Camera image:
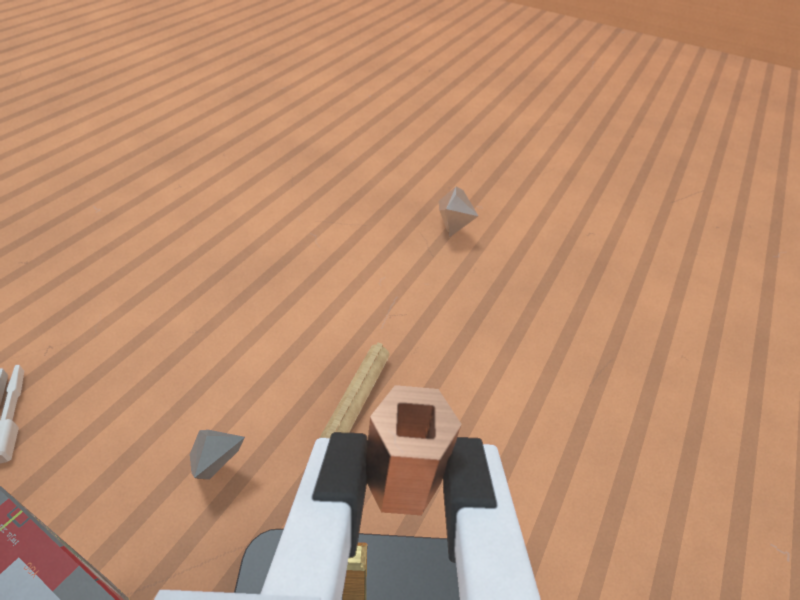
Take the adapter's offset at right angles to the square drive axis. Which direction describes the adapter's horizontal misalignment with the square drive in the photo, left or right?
Right
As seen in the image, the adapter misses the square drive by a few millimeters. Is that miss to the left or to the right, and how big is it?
To the right, 10.0 mm
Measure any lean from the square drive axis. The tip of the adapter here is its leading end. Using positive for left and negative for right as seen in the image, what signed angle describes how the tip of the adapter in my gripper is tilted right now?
3°
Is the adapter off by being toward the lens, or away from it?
Away from the lens, 4.8 mm.
